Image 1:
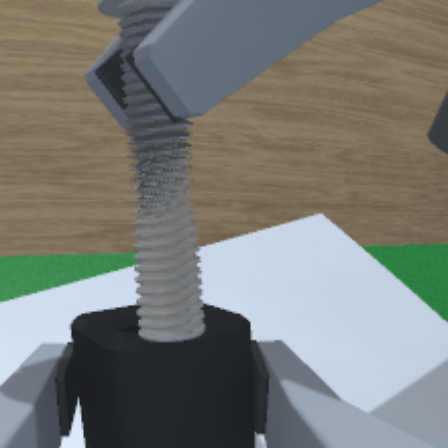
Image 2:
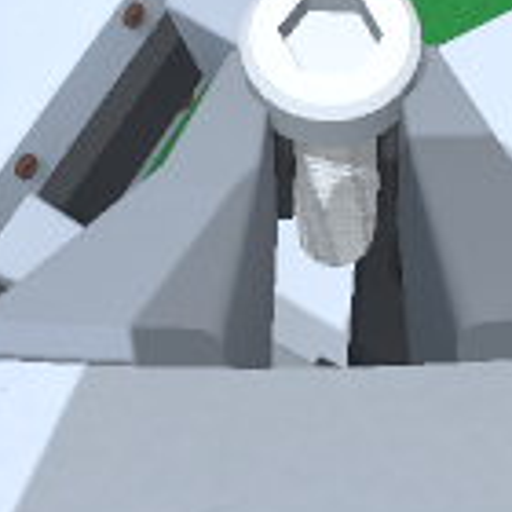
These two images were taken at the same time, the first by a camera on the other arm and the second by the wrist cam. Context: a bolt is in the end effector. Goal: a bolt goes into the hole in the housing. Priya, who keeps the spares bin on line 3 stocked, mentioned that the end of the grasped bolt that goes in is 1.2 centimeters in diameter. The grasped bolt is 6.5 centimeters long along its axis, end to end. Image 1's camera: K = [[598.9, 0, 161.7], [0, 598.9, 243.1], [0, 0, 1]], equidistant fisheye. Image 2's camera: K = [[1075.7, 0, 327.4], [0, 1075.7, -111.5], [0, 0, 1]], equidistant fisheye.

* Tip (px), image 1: (171, 333)
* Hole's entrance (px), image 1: (149, 322)
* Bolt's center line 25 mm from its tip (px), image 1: (162, 189)
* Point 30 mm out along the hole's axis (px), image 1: (136, 172)
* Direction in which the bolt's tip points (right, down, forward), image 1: [0.06, 0.99, 0.11]
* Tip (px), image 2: (335, 232)
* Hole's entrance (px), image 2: (437, 257)
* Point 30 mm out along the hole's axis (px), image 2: (457, 189)
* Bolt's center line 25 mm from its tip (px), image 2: (334, 175)
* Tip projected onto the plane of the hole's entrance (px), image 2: (335, 234)
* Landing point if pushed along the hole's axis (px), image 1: (172, 341)
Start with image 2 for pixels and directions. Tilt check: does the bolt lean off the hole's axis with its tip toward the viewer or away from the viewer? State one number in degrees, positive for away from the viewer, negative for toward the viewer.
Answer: +1
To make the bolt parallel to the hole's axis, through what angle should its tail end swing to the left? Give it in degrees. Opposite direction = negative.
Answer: 0
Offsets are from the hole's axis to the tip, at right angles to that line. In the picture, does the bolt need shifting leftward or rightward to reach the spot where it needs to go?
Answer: It needs shifting rightward.
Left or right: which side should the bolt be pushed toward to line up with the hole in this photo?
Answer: right
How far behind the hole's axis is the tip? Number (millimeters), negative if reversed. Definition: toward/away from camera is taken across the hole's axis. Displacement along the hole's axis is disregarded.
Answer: +2
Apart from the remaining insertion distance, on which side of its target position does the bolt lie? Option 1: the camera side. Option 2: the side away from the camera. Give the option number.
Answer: 2
